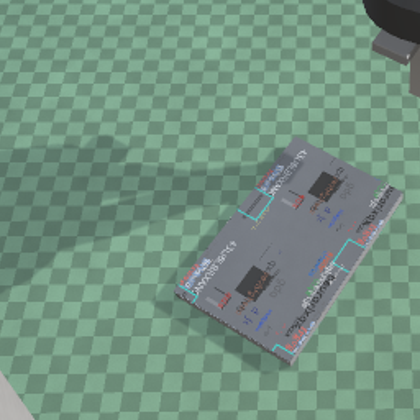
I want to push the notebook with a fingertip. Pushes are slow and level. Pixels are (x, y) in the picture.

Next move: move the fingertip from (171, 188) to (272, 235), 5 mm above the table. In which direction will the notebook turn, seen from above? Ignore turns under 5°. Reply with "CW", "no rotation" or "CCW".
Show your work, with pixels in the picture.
In the picture, it goes mostly right.
The center of mass is at (293, 243).
The push's line passes through the center of mass.
Pushing right, through the center of mass, slides it with almost no turn.
Answer: no rotation
